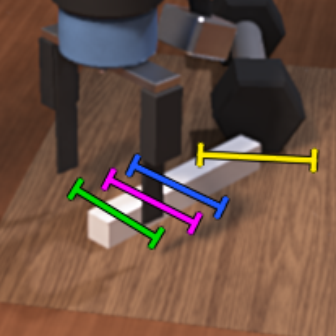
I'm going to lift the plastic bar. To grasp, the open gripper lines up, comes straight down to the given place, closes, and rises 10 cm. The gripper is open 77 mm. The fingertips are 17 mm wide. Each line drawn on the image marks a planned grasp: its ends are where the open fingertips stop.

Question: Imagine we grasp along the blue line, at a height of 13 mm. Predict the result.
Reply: It's held firmly, and lifts cleanly.
